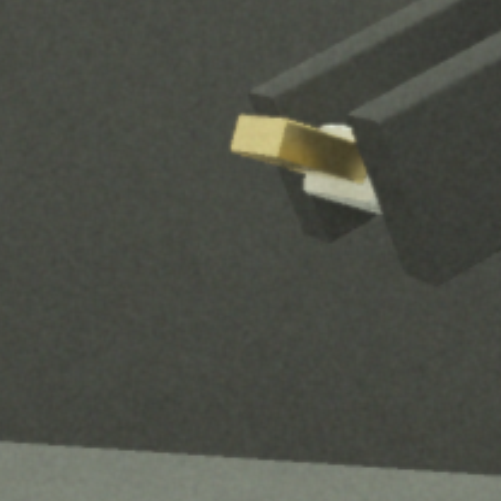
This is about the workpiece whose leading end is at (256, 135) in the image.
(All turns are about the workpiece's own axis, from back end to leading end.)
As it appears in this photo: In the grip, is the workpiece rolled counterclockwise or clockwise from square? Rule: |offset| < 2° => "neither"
Counterclockwise

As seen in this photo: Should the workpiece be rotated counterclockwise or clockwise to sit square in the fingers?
Clockwise
